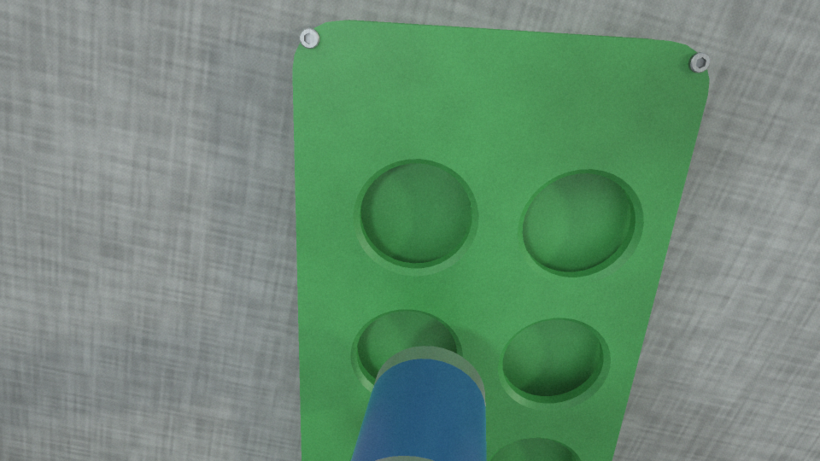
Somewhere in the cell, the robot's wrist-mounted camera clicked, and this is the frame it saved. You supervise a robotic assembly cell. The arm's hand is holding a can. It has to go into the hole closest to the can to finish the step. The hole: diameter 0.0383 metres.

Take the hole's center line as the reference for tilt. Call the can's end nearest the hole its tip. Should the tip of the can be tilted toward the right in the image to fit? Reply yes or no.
no

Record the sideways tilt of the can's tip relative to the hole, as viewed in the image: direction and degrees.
Right, 6°

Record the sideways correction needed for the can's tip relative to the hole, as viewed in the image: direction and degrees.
Left, 6°

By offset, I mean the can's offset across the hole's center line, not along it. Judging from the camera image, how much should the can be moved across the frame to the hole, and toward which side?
8 mm toward the left

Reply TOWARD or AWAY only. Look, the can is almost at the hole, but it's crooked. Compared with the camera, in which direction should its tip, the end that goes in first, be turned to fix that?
TOWARD

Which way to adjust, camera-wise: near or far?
Far.
